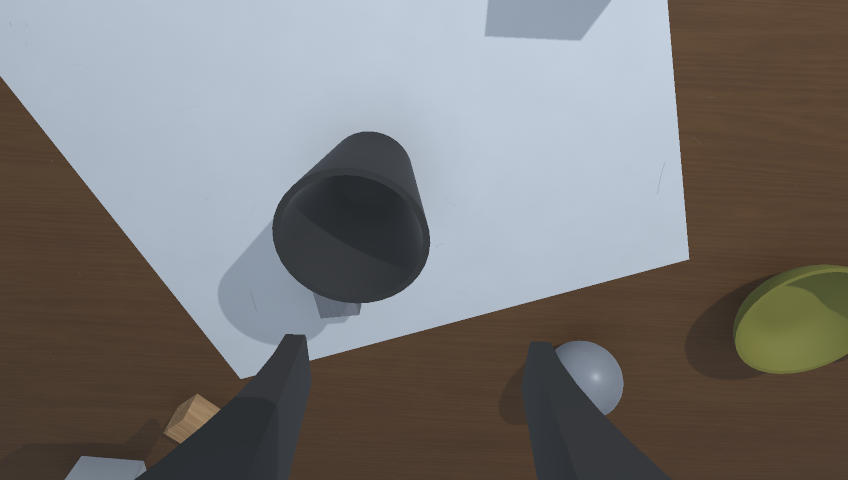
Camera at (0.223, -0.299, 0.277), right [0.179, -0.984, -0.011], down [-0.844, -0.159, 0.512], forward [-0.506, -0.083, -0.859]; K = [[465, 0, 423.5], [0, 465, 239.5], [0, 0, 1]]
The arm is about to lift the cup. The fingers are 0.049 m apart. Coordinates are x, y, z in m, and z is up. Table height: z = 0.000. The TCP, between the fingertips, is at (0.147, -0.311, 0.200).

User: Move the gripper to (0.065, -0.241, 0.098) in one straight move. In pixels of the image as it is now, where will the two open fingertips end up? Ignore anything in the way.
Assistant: (203, 306) and (302, 309)

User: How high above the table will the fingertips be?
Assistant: 0.098 m

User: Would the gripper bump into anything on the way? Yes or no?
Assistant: No
